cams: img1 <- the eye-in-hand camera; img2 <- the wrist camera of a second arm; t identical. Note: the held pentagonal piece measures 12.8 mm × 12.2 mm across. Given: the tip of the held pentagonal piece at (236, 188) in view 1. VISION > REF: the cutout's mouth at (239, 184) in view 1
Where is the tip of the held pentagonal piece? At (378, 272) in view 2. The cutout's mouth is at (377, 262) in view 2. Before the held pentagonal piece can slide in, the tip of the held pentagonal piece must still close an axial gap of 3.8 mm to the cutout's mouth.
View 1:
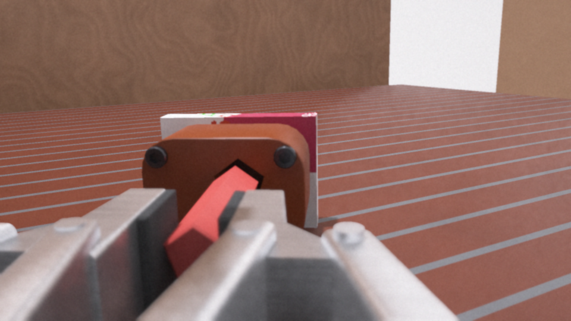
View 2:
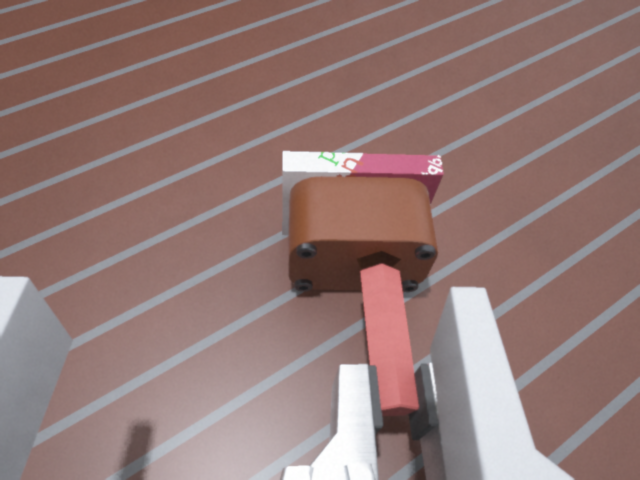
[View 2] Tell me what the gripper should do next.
It's lined up and straight, so push it straight in.
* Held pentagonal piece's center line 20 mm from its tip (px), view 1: (221, 212)
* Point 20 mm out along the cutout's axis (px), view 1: (223, 206)
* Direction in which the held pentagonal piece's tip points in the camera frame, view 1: [0.08, -0.24, 0.97]
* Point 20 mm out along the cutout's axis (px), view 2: (383, 318)
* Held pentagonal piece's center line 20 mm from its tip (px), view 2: (385, 329)
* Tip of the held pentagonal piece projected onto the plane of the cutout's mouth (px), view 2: (377, 262)
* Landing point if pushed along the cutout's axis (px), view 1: (239, 184)
